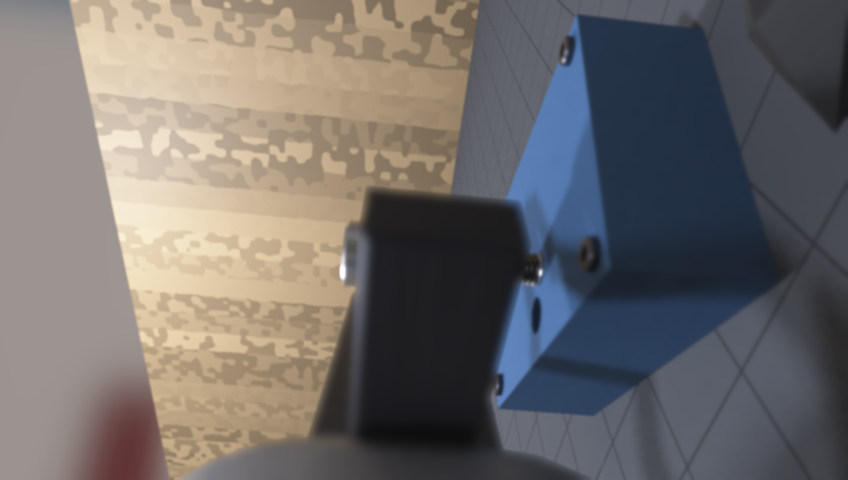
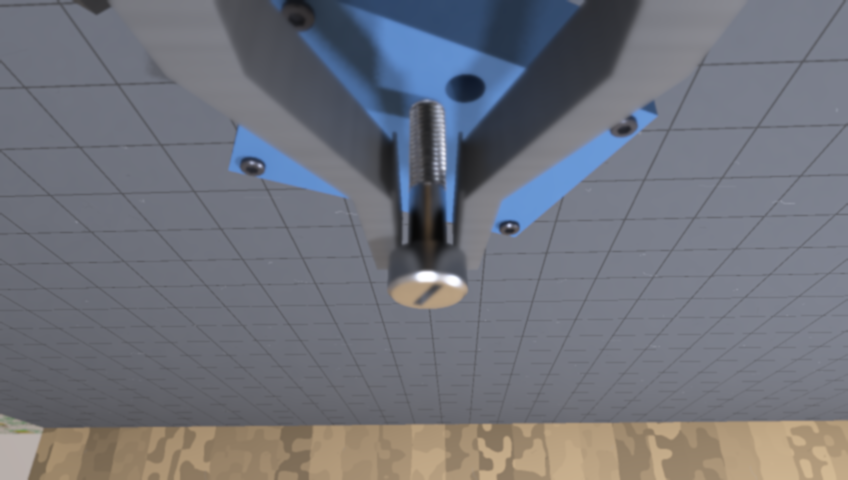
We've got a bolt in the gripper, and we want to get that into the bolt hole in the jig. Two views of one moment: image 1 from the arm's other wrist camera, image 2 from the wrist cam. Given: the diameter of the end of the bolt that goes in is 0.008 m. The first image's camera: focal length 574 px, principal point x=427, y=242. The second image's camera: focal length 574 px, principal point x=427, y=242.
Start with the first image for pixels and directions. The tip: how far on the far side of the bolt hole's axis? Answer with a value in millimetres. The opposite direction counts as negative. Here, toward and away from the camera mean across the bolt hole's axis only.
0

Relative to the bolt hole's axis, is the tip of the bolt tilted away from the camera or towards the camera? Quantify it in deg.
0 degrees
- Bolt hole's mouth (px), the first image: x=536, y=315
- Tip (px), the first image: x=538, y=269
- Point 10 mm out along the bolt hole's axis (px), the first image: x=494, y=311
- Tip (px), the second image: x=427, y=110
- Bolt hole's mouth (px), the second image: x=465, y=88
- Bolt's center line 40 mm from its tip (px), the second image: x=427, y=268
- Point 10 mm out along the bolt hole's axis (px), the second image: x=466, y=124
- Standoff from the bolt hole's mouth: 0 mm
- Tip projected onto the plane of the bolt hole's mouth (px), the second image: x=427, y=110
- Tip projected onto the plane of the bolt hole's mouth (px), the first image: x=539, y=269
